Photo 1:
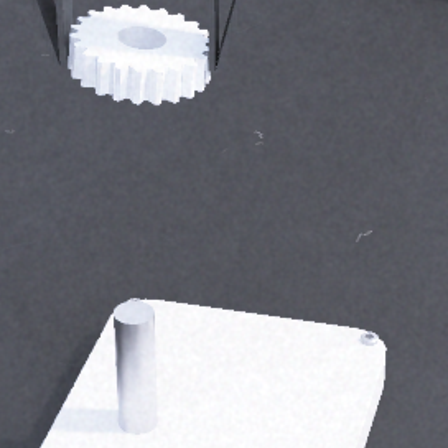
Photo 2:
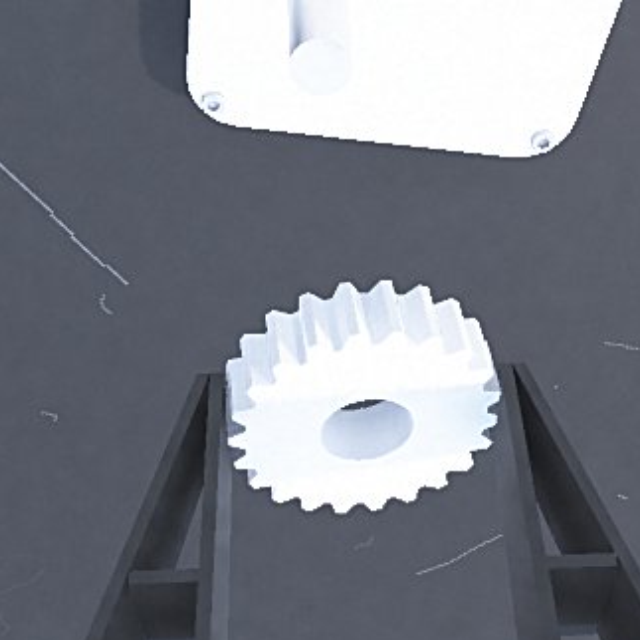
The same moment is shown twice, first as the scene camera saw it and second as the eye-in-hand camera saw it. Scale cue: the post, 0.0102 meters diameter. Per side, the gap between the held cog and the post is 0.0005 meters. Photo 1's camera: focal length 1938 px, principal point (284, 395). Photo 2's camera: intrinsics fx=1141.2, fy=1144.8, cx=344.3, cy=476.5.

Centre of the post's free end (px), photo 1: (134, 312)
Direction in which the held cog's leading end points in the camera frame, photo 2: [-0.14, -0.79, 0.59]
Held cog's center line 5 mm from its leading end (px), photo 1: (140, 49)
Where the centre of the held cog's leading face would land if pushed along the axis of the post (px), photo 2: (339, 59)
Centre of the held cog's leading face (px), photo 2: (356, 379)
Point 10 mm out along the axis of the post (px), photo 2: (322, 107)
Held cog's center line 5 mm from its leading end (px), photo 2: (363, 411)
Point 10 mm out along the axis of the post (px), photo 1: (132, 278)
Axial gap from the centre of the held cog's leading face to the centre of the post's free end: 66.2 mm
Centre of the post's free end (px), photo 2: (320, 68)
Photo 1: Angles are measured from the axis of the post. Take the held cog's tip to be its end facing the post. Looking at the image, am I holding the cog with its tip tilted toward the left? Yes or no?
Yes
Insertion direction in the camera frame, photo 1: [-0.02, 0.80, 0.60]
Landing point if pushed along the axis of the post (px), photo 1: (146, 309)
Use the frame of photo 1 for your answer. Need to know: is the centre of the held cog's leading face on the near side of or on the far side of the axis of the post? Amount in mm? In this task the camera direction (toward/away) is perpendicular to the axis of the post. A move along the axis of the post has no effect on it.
1.0 mm to the far side
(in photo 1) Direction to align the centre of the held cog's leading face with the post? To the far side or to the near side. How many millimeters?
1.0 mm to the near side
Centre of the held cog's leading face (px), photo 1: (139, 69)
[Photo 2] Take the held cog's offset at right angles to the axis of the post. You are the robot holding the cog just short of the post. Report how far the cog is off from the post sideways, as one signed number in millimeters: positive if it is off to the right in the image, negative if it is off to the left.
+3.0 mm
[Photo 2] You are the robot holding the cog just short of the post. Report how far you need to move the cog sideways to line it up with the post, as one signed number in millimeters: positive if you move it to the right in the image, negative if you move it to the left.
-3.0 mm
